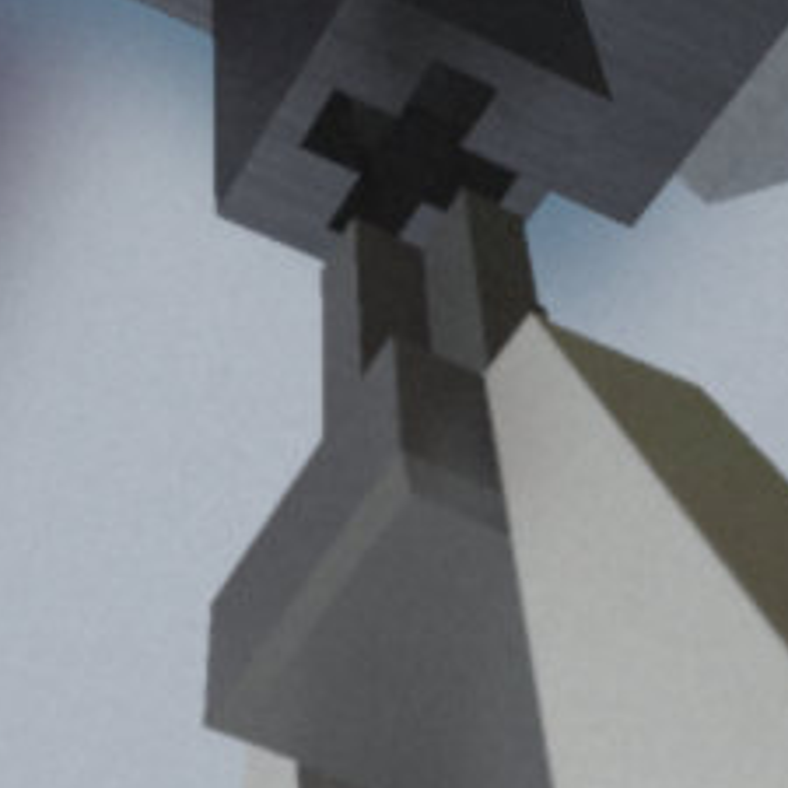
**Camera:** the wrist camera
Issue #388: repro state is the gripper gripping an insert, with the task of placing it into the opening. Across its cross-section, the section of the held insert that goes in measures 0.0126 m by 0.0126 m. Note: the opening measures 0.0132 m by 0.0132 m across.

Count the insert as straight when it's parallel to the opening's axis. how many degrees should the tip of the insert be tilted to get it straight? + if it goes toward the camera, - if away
+4°

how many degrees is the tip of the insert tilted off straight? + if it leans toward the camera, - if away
-4°

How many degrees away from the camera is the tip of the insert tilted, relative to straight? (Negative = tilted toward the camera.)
4°

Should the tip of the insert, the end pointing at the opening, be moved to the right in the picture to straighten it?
No

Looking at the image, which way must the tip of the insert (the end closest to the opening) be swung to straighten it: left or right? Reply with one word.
left

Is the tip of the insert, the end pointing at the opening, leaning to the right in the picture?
Yes

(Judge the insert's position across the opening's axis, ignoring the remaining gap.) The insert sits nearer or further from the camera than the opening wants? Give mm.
Further, 1.1 mm.

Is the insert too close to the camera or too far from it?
Too far

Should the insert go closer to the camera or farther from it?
Closer
